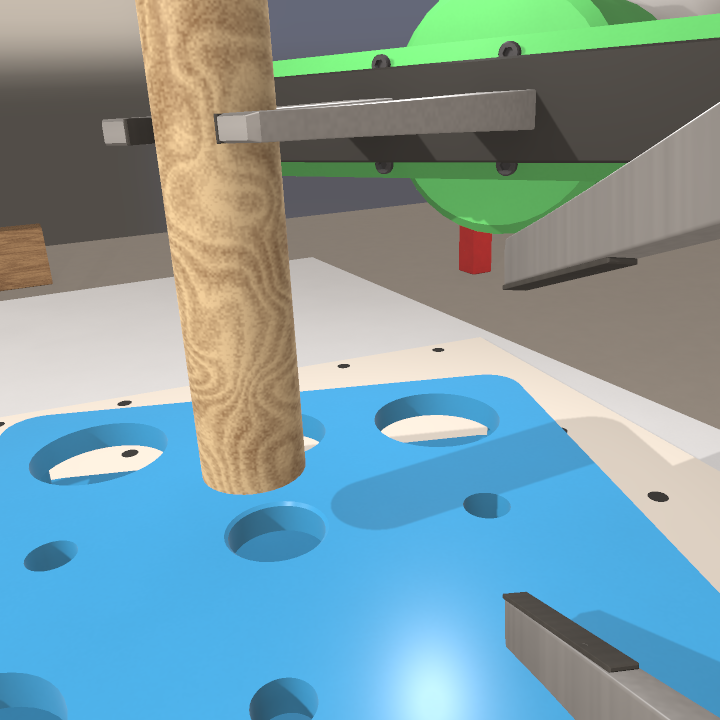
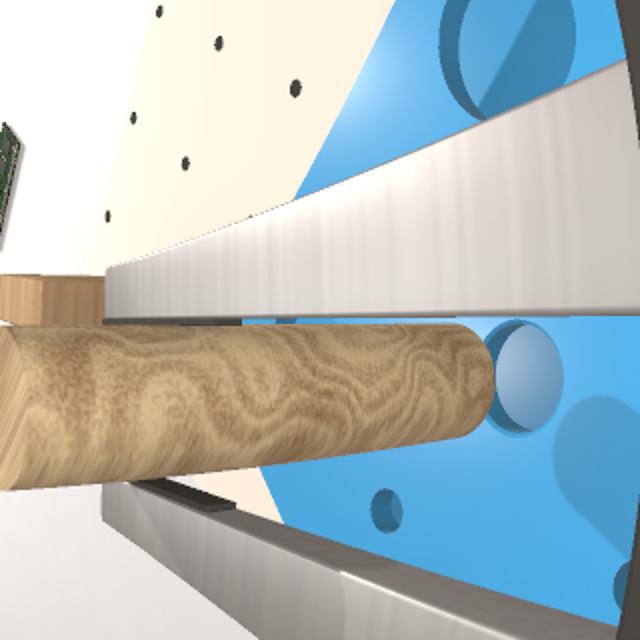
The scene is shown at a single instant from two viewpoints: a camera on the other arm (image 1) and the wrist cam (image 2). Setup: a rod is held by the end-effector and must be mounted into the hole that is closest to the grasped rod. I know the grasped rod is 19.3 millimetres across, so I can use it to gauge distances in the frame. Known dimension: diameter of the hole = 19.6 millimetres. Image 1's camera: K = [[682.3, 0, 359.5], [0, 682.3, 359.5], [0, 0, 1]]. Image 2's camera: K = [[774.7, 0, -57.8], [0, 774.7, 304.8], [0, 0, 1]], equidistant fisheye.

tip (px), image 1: (254, 467)
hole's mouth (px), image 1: (276, 529)
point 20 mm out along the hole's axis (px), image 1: (267, 440)
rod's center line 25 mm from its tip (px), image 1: (240, 342)
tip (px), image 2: (450, 380)
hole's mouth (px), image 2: (517, 378)
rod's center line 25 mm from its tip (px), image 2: (351, 389)
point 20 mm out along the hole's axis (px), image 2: (453, 385)
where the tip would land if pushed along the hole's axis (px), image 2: (500, 375)
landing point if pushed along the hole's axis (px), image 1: (262, 538)
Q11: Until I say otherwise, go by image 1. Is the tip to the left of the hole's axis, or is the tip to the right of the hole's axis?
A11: left
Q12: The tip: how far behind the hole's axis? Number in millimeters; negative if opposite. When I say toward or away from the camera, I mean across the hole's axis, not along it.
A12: -2.5
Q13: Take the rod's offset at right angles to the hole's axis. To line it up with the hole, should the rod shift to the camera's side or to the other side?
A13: the other side
